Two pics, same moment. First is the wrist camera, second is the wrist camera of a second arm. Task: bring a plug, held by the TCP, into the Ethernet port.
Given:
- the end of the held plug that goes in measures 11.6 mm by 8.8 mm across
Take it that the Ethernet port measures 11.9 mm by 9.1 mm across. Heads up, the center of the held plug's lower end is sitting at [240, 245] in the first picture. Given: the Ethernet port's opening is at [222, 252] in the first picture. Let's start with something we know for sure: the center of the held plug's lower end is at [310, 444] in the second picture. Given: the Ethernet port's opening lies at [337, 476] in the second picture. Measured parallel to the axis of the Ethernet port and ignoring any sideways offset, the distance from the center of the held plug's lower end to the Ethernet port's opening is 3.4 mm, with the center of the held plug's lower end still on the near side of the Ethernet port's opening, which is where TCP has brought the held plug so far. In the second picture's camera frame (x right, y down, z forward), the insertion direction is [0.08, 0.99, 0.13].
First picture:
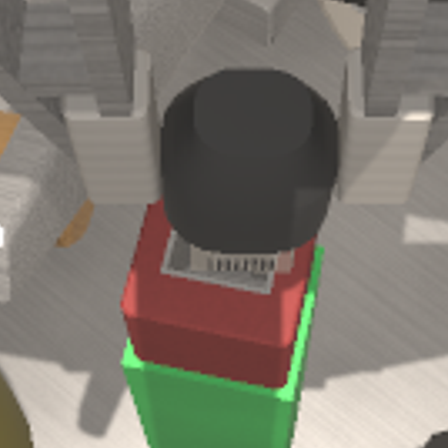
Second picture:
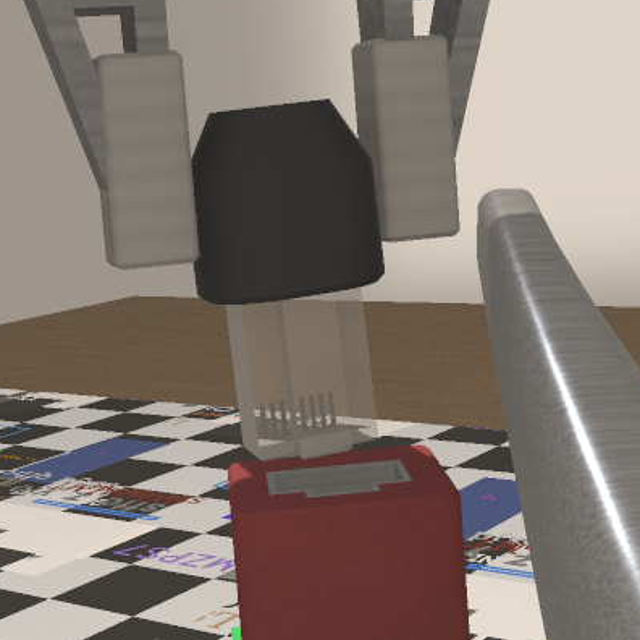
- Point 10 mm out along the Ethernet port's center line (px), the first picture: [220, 217]
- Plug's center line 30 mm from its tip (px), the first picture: [252, 122]
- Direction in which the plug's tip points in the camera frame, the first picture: [-0.04, 0.37, 0.93]
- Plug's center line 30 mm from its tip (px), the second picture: [271, 129]
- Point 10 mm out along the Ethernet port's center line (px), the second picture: [329, 374]
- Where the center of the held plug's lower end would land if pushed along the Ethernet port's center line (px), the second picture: [313, 478]
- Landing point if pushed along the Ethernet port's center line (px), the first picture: [240, 257]
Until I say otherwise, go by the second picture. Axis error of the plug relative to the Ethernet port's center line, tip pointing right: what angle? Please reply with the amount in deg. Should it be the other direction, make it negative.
+2
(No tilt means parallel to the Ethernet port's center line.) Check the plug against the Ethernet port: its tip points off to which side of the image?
Right
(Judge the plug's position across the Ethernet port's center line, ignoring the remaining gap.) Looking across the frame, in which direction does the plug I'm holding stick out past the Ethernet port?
To the left.
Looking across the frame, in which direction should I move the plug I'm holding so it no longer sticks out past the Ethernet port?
To the right.
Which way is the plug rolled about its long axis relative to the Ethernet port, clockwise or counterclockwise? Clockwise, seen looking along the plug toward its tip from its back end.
Counterclockwise
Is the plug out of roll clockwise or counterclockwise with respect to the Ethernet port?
Counterclockwise
